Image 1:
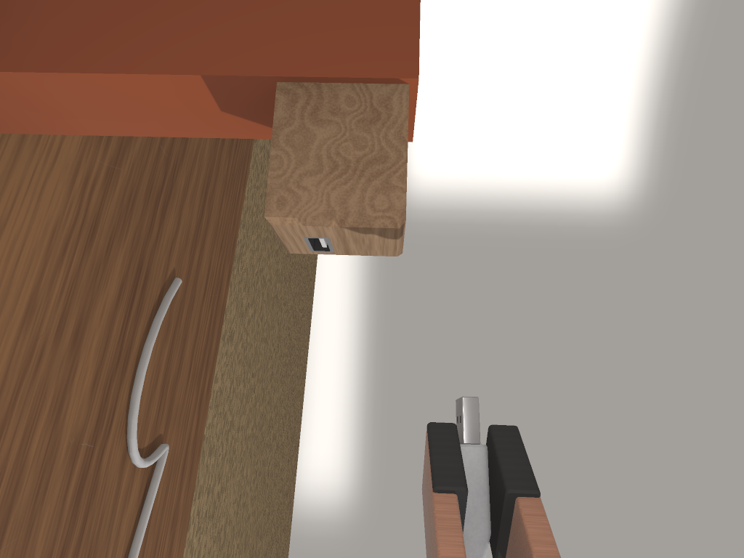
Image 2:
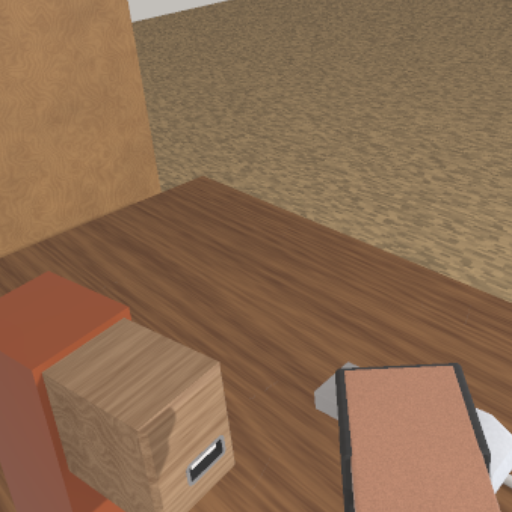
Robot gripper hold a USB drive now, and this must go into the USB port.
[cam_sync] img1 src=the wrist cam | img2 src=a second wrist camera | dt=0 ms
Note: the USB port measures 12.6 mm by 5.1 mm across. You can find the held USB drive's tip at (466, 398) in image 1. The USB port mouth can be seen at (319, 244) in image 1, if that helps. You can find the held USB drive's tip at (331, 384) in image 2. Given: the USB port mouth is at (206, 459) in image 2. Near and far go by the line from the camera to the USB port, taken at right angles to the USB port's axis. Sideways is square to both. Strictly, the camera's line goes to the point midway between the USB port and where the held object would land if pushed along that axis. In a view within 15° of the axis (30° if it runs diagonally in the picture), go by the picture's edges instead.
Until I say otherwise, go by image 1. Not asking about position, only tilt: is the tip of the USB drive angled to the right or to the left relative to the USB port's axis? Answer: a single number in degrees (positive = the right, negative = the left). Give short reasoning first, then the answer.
Tip at (466, 398)
30 mm back along its center line: (470, 517)
If it were straight, that would be at (467, 516)
The difference has a component of 2.0 px to the right
At about 3.88 px/mm, that's 2.0 / 3.88 = 0.5 mm
Its tail end leans asin(0.5 / 30) = 1° that way, so its tip points to the left
Answer: -1
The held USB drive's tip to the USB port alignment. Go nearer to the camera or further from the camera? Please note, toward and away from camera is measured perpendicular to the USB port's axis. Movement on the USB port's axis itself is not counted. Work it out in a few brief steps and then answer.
Image 1: tip at (466, 398), USB port at (319, 244)
Image 2: tip at (331, 384), USB port at (206, 459)
Let g be the gap along the axis, d the offset away from image 1's camera, and s the offset to the right in image 1
s ≈ 42.9 mm
In image 1 it looks 39.1 mm out along the axis: 0.96 g + 0.29 d - 0.04 s = 39.1
In image 2 it looks -25.5 mm across the axis (down is positive): -0.85 d - 0.53 s = -25.5
Solving: g = 41.5 mm, d = 3.3 mm
Answer: nearer
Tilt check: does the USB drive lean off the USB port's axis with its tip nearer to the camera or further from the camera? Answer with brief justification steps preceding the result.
Tip at (466, 398)
30 mm back along its center line: (470, 517)
If it were straight, that would be at (467, 516)
The difference has a component of 2.1 px nearer to the camera
At about 1.04 px/mm, that's 2.1 / 1.04 = 2.0 mm
Its tail end leans asin(2.0 / 30) = 4° that way, so its tip points further from the camera
Answer: further
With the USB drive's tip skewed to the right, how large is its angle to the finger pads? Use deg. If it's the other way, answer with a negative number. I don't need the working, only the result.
-1
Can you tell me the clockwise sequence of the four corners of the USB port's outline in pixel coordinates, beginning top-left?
(307, 238), (325, 238), (330, 251), (313, 250)
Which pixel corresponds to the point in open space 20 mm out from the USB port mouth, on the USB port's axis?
(315, 312)
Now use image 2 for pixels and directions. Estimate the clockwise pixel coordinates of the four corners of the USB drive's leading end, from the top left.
(313, 391), (347, 361), (348, 377), (314, 408)
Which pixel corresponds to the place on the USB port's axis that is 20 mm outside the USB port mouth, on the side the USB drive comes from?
(263, 493)
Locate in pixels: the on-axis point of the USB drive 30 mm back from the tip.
(460, 447)
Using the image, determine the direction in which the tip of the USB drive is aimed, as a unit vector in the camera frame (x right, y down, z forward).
[-0.74, -0.18, 0.65]
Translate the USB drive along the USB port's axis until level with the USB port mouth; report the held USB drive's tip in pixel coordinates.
(191, 323)
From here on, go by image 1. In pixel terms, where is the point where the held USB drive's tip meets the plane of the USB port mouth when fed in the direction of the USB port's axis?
(466, 252)
